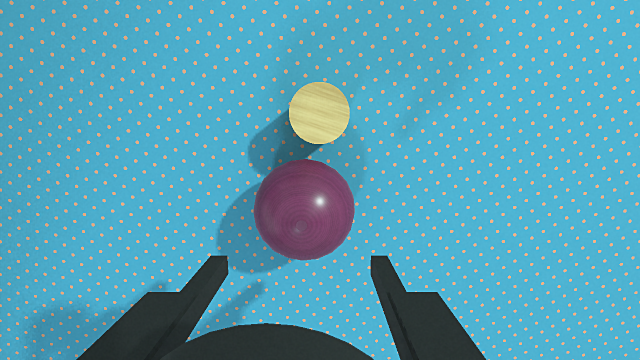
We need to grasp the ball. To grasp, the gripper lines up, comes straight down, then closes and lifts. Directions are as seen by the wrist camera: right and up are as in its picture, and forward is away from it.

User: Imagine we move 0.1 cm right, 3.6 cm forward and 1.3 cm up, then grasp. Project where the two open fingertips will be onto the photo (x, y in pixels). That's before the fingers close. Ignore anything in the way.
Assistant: (248, 226) and (361, 226)

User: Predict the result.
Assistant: It slips out of the fingers as they lift.

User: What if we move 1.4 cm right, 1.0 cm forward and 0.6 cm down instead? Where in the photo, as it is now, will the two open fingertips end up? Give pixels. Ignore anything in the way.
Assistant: (261, 269) and (392, 269)

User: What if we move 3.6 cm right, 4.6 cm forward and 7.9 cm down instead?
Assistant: (304, 359) and (411, 359)
